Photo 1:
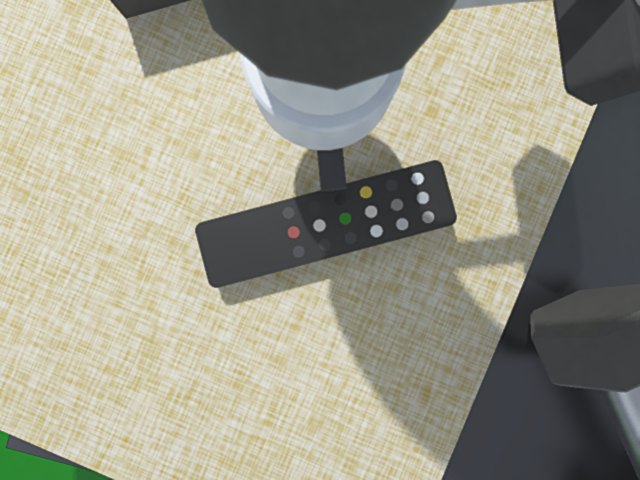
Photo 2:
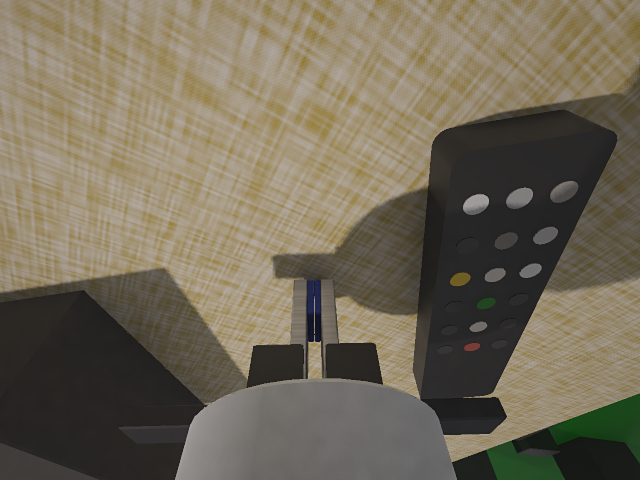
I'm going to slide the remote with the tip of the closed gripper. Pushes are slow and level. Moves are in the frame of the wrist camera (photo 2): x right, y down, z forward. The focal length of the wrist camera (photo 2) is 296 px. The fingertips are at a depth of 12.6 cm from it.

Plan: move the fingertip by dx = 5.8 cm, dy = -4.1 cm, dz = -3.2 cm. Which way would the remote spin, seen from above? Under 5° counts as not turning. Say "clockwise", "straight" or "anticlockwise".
clockwise

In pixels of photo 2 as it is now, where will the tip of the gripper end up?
[495, 183]
